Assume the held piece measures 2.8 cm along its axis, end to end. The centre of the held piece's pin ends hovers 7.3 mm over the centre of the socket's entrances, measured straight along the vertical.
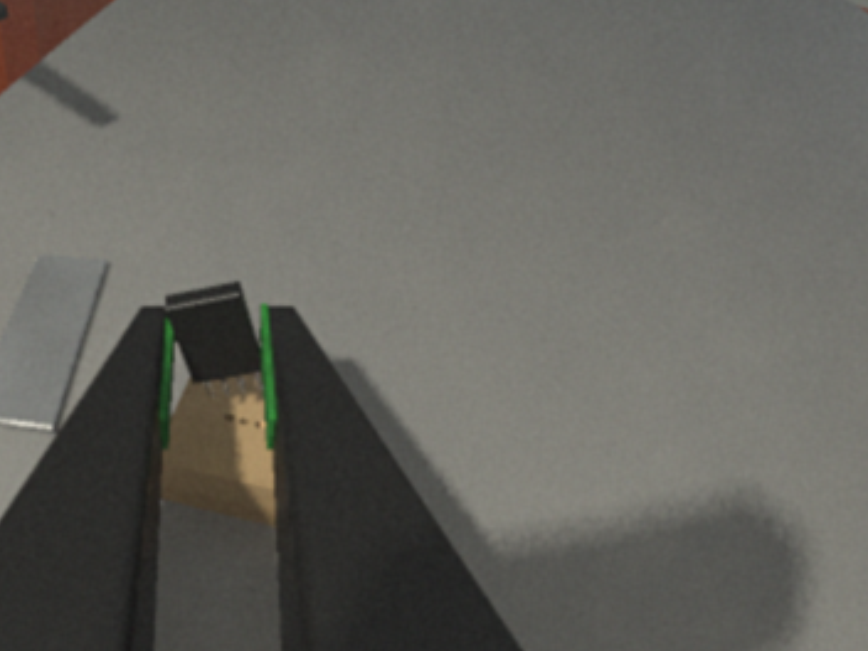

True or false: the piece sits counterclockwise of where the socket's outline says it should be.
True.
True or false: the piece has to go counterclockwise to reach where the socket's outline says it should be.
False.
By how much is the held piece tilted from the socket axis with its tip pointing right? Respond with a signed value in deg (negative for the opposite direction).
15
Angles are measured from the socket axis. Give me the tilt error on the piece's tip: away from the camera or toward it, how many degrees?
Toward the camera, 3°
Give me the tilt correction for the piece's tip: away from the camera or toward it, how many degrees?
Away from the camera, 3°
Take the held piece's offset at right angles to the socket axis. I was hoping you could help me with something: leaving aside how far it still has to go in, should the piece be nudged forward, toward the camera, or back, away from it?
forward
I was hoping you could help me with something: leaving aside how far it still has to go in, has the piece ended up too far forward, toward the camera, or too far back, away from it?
back
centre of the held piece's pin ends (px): [235, 392]
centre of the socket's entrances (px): [252, 422]
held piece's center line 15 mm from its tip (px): [218, 342]
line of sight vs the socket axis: 39°
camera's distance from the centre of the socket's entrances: 16.0 cm
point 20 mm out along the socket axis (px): [255, 360]
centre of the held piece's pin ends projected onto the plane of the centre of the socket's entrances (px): [235, 413]
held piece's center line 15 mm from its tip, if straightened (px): [237, 344]
